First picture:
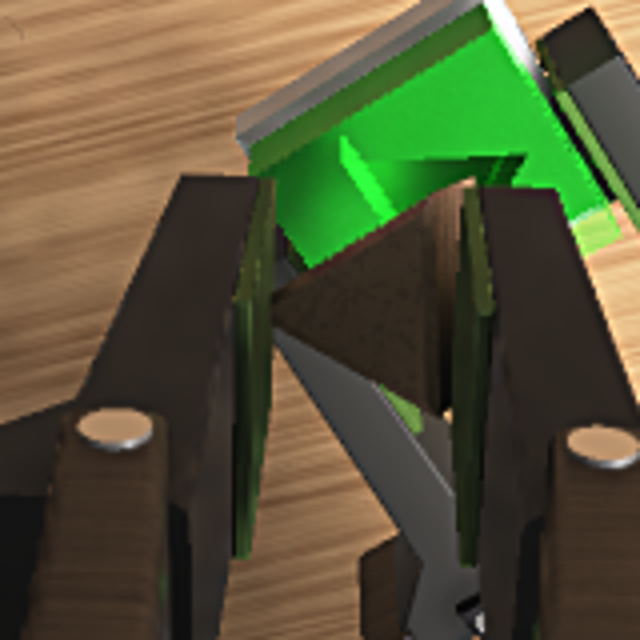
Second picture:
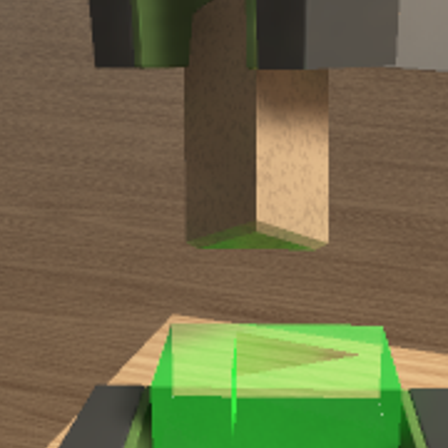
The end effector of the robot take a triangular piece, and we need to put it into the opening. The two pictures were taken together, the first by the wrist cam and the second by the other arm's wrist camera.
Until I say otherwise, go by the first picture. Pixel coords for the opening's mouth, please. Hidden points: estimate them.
(437, 208)
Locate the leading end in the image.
(422, 273)
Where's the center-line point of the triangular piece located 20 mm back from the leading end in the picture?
(393, 293)
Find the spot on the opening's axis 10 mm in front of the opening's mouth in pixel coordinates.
(443, 240)
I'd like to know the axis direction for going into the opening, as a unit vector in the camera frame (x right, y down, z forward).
[-0.04, -0.42, 0.91]
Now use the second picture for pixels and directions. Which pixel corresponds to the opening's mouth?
(276, 353)
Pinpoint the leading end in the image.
(256, 243)
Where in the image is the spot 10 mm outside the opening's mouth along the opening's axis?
(277, 286)
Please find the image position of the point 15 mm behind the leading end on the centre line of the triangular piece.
(256, 135)
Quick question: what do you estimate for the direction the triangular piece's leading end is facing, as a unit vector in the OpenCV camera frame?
[0.00, 1.00, 0.05]
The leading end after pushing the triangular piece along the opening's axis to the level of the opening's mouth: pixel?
(256, 352)
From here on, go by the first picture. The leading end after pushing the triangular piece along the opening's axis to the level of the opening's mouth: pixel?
(414, 220)
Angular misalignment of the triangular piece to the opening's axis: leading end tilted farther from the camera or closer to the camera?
farther
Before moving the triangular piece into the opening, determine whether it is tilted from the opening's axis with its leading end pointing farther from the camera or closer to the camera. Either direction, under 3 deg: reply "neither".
farther
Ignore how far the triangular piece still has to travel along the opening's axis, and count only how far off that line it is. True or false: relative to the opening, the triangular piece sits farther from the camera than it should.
True
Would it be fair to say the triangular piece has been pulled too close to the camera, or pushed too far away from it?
pushed
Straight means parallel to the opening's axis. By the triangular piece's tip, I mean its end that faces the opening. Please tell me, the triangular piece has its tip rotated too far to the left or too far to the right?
Too far to the right.
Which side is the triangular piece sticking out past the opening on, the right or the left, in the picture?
left
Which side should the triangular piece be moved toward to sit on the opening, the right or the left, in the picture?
right
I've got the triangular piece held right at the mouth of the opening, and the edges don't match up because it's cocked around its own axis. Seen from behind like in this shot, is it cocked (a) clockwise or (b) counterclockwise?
b
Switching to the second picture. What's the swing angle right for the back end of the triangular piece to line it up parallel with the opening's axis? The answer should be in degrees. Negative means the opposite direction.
0
